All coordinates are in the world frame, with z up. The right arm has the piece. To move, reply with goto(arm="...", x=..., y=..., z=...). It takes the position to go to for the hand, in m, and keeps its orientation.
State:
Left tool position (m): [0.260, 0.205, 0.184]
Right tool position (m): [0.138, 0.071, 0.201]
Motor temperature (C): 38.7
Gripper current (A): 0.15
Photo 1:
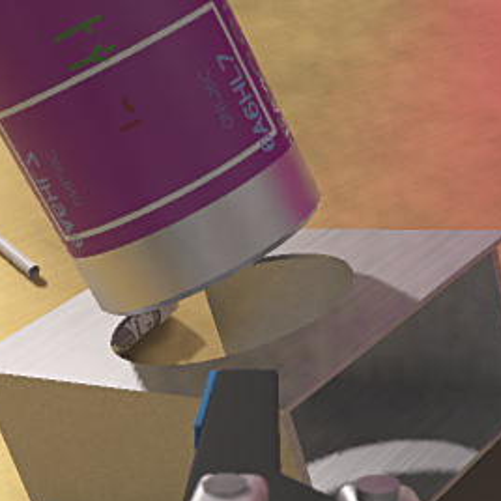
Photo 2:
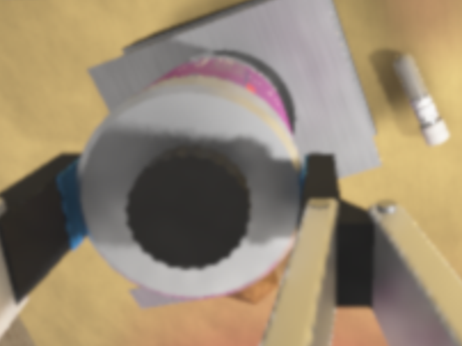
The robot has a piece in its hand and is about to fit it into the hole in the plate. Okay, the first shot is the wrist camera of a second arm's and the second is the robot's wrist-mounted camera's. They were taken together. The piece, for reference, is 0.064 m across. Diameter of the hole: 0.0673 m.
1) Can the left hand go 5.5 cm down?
goto(arm="left", x=0.260, y=0.205, z=0.129)
